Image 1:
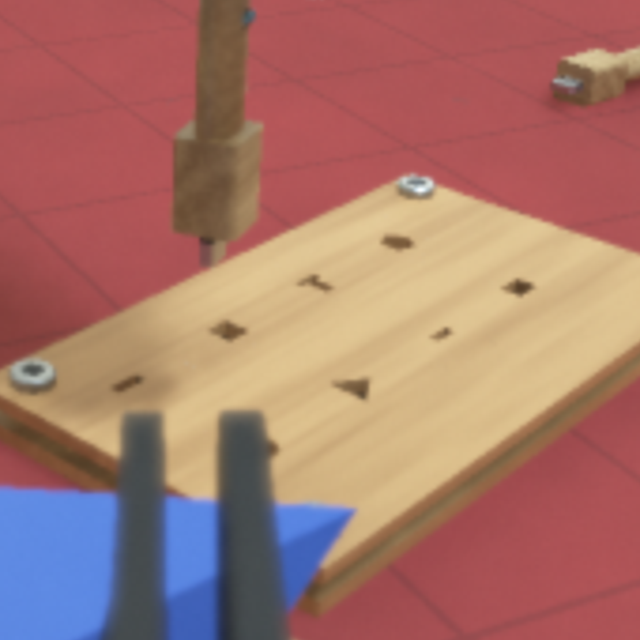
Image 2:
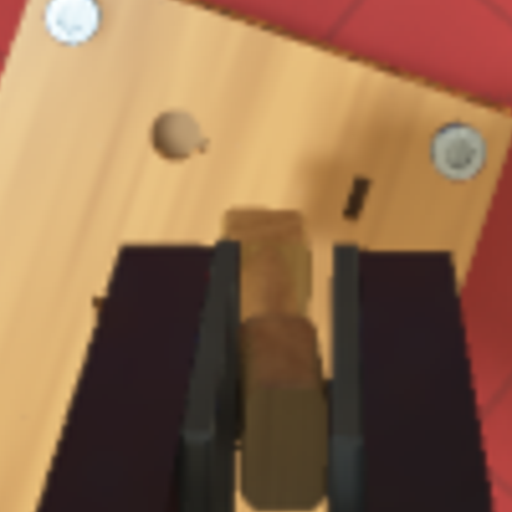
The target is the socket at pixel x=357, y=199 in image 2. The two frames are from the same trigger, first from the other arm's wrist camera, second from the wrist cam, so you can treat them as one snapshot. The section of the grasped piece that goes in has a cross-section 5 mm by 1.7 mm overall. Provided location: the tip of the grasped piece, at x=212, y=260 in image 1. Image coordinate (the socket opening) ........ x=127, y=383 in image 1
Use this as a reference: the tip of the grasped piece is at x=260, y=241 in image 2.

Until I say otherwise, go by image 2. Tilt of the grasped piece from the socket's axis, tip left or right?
left
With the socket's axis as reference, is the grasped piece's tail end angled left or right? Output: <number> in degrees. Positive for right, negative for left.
2.5
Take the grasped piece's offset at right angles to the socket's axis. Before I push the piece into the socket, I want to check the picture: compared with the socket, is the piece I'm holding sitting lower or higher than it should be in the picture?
higher
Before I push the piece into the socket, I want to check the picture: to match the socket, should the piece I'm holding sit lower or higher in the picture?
lower
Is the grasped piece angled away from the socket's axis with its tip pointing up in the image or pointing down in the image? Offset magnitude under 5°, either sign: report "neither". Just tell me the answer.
neither
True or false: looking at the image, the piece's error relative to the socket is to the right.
False
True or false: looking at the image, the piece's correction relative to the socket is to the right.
True
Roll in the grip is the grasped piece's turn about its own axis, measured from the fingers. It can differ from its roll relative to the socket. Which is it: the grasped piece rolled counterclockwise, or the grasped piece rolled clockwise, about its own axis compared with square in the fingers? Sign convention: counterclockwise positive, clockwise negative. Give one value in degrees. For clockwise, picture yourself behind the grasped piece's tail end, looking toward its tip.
0.0
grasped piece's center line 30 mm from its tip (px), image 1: x=224, y=20
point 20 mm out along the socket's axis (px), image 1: x=134, y=250
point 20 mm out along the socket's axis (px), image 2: x=365, y=246
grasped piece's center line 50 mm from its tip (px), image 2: x=282, y=430
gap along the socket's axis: 21 mm
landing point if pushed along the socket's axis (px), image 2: x=261, y=191
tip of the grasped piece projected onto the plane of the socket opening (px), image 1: x=200, y=405
